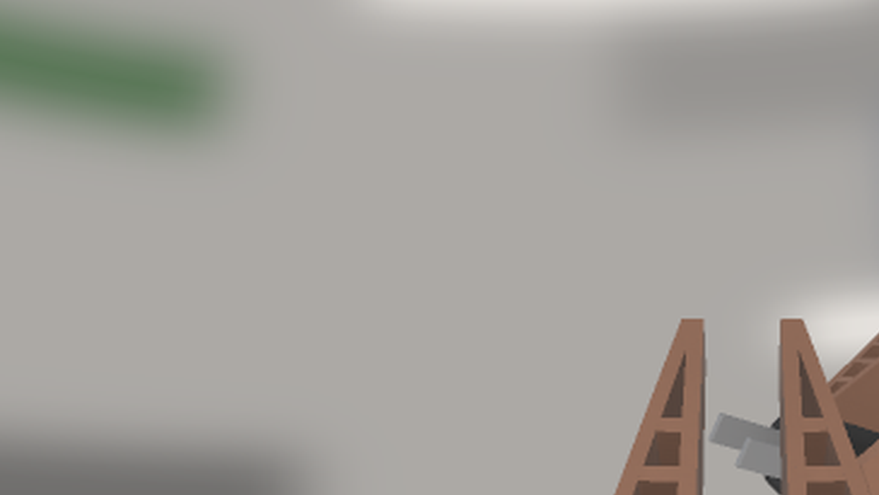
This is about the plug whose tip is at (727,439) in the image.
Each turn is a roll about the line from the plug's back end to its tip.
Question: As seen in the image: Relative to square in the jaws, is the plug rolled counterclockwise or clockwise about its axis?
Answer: clockwise

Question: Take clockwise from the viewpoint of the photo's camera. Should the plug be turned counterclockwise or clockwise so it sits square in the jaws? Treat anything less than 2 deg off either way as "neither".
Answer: counterclockwise

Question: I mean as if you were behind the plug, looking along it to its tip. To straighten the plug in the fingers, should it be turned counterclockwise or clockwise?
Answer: clockwise

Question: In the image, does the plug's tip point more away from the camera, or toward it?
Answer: toward
